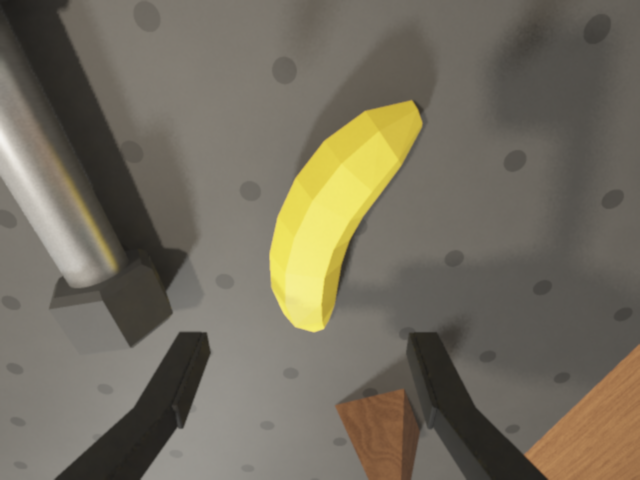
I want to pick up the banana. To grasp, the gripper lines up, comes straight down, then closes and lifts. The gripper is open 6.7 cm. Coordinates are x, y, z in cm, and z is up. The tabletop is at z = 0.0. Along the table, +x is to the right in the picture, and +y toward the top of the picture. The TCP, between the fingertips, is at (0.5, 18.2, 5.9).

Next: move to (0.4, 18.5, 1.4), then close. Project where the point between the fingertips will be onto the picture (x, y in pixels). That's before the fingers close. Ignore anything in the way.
(308, 264)

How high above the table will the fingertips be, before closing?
1.4 cm

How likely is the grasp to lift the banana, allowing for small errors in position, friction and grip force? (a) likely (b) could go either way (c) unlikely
b

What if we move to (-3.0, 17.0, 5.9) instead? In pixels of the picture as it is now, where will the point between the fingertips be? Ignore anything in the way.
(208, 366)

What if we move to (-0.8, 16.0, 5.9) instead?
(273, 386)

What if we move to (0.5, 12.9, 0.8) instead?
(312, 346)

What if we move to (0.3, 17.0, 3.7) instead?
(304, 324)

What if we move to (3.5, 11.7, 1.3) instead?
(368, 370)
